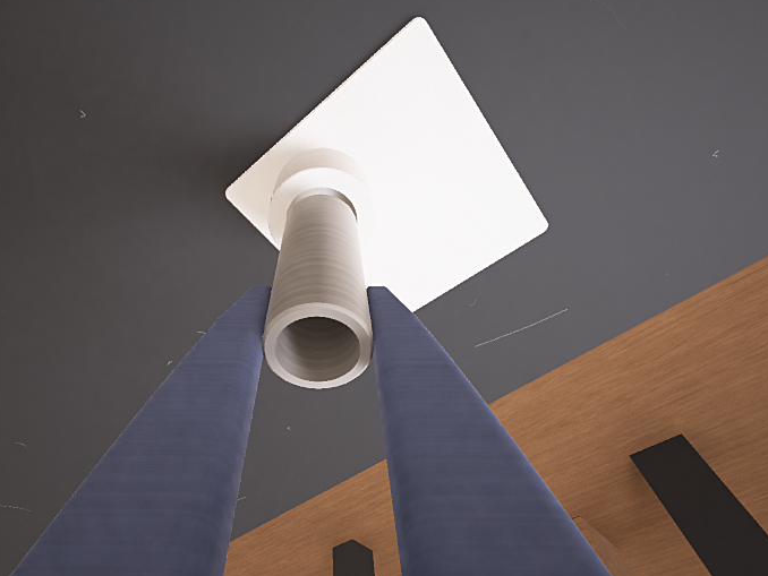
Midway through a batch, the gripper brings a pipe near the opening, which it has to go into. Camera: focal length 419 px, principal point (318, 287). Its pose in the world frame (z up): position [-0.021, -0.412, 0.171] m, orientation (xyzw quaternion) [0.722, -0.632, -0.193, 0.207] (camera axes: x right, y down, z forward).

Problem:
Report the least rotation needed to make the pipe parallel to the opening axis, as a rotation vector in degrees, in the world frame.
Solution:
[0, 0, 0]
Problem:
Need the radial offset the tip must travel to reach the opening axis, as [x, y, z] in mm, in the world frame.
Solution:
[-0.1, -0.1, 0.0]
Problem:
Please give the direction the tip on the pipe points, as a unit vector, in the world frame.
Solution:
[0.00, 0.00, -1.00]
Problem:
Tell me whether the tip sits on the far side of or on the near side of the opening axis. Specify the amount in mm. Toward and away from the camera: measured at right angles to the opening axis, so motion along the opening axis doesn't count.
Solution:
0 mm
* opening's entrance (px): (321, 221)
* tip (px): (321, 228)
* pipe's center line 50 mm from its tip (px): (318, 311)
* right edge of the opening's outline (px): (357, 222)
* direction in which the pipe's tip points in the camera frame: [0.02, -0.54, 0.84]
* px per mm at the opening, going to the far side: 2.5
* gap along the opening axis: 6 mm
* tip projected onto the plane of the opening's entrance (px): (321, 221)
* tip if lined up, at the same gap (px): (321, 229)
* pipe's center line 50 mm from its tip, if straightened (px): (318, 311)
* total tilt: 0 deg
